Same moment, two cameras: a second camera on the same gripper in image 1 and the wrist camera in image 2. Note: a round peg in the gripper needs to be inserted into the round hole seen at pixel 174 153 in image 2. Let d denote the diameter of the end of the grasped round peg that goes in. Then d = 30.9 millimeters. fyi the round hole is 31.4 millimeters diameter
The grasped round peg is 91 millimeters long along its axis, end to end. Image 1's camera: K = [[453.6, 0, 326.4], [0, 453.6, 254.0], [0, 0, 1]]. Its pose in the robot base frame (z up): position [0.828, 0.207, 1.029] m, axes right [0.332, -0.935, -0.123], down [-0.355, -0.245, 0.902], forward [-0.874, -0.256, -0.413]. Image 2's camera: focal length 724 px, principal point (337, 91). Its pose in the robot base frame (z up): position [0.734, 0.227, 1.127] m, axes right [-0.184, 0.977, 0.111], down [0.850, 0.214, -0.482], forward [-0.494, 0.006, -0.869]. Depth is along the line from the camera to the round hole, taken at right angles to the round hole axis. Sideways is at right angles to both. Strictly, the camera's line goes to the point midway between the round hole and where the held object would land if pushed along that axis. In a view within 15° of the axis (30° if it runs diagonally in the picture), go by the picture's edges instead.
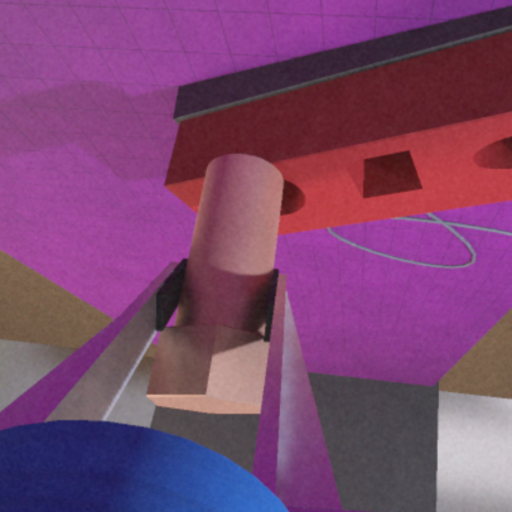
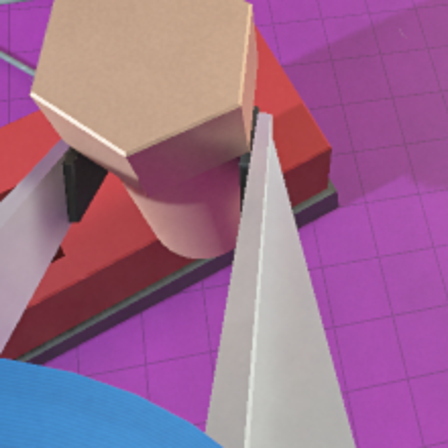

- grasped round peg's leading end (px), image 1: (246, 174)
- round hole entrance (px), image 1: (270, 197)
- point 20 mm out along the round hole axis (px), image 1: (265, 236)
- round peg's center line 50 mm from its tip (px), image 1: (227, 288)
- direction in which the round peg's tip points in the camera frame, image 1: [0.05, -0.90, 0.44]
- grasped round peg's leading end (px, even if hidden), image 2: (205, 206)
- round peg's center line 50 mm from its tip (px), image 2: (179, 138)
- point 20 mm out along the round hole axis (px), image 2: (163, 126)
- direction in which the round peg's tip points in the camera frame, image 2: [-0.05, 0.45, 0.89]
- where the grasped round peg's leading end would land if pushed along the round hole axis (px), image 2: (205, 208)
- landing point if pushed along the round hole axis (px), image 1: (246, 171)

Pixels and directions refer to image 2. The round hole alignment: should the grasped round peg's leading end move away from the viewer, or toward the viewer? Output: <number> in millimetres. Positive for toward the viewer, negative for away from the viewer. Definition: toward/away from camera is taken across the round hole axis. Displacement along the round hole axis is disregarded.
-20

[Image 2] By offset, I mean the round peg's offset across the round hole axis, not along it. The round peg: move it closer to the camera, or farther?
Farther

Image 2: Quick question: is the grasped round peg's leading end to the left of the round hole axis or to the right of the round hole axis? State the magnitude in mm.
right, 3 mm

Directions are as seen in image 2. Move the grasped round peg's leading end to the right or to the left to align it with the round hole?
left
